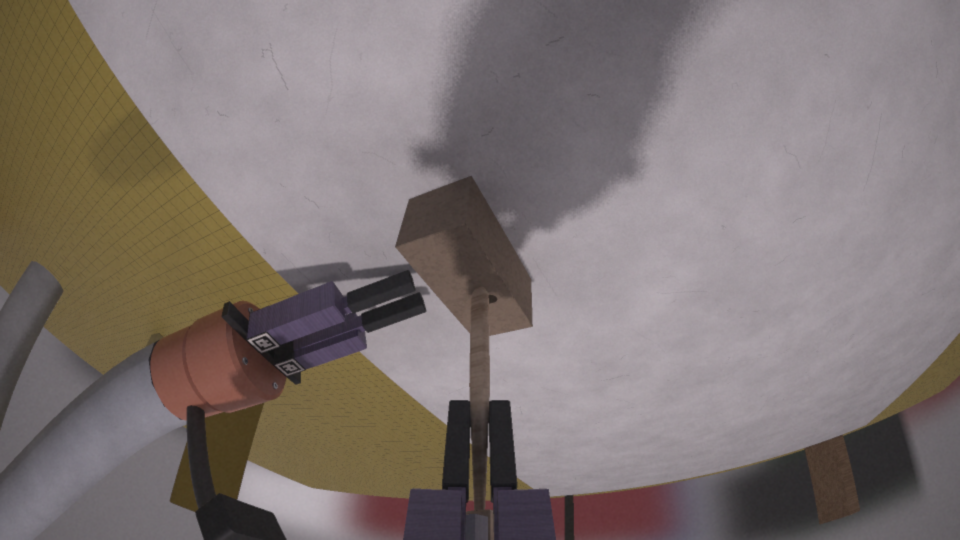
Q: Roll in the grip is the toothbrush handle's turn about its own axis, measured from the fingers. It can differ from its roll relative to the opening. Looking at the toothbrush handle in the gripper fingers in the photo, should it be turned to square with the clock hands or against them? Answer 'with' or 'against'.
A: with
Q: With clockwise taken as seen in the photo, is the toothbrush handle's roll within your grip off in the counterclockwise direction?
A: Yes
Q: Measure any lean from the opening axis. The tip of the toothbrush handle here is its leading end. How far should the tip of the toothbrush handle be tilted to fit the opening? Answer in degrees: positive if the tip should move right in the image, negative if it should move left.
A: +3°
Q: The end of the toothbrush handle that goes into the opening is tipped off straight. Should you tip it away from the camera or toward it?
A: toward
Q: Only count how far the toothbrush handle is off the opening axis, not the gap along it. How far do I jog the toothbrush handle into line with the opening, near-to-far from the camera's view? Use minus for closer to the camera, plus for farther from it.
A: +10 mm
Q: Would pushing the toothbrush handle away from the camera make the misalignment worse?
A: No
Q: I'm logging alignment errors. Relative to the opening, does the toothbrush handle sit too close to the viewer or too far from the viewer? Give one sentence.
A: It sits too close to the viewer.
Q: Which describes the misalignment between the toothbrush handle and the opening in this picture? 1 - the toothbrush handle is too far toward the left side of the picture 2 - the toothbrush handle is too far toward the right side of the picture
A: 1
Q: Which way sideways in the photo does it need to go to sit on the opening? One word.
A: right
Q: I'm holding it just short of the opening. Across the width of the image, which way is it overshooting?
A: To the left.
